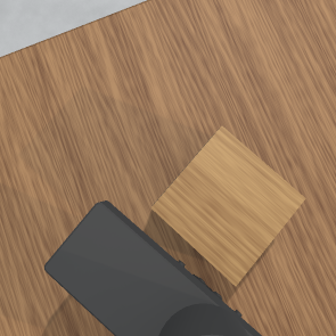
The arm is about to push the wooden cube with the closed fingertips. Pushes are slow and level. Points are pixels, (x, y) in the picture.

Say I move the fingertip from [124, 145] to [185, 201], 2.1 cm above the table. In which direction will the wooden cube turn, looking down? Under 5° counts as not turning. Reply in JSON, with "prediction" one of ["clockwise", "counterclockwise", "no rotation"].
{"prediction": "counterclockwise"}
